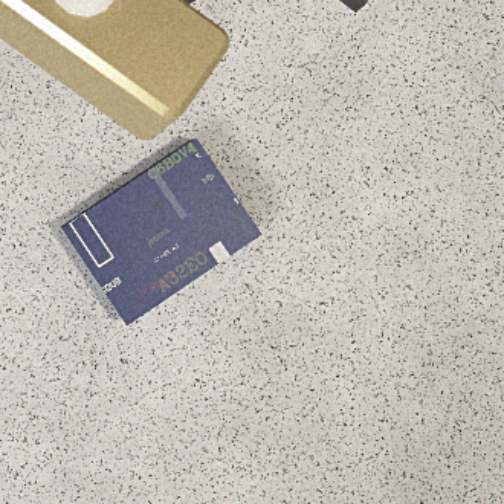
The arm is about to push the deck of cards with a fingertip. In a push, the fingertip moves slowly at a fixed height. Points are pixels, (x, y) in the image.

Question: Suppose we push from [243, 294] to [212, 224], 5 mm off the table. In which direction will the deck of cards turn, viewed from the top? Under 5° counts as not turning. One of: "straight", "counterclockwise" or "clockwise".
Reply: counterclockwise
